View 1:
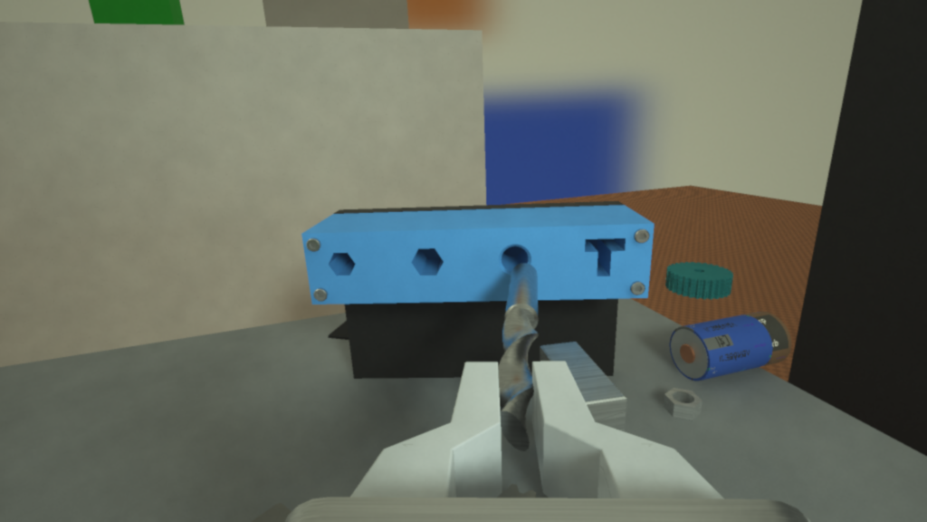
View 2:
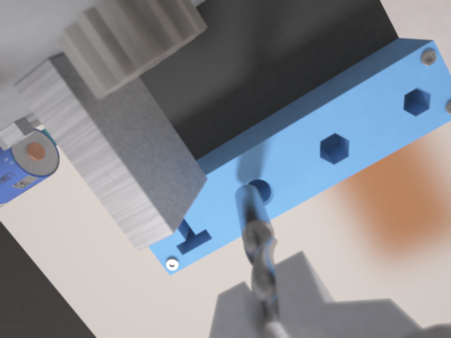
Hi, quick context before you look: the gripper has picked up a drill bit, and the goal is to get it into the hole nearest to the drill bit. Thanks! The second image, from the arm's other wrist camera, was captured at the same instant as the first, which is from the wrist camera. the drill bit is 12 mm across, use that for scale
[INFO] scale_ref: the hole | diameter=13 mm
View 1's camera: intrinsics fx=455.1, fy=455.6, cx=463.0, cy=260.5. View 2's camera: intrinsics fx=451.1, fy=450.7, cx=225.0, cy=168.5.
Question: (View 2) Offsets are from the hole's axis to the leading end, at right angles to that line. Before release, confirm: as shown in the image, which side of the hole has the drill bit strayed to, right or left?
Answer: Left
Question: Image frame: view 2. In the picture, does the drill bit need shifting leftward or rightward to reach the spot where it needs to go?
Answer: It needs shifting rightward.
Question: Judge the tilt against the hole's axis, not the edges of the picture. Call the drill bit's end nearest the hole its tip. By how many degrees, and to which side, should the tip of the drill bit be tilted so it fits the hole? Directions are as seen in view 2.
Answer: 5° to the right
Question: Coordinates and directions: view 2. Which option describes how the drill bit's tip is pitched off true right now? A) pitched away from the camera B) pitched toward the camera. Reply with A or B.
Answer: A
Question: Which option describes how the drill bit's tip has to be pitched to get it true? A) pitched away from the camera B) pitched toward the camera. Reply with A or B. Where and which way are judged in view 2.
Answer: B
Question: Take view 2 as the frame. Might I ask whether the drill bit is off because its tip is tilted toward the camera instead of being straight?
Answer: No
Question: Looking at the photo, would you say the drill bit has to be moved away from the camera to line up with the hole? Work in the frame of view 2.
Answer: Yes
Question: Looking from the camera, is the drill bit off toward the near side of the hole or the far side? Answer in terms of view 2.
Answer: Near side
